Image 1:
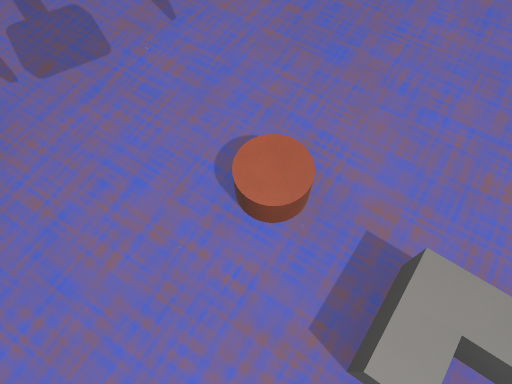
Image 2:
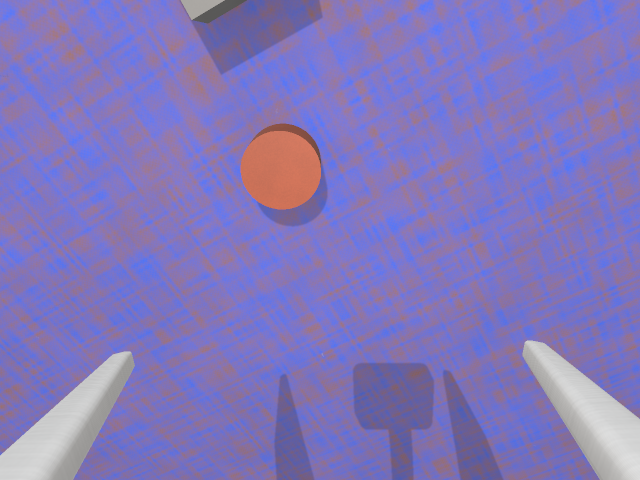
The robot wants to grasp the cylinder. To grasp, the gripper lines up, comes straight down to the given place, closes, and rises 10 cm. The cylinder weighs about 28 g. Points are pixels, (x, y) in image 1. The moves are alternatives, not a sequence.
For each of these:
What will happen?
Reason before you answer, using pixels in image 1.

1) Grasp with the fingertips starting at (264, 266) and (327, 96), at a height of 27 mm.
Way in: clear.
Between the pads: nothing. They close 5 mm short of it.
Answer: The fingers miss it, and close on air.

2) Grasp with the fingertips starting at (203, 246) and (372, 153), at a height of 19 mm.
Way in: clear.
The fingers overlap it by 4 mm from their tips.
They only catch its edge, so the first finger pushes it aside.
Answer: A finger catches its edge, and pushes it aside.
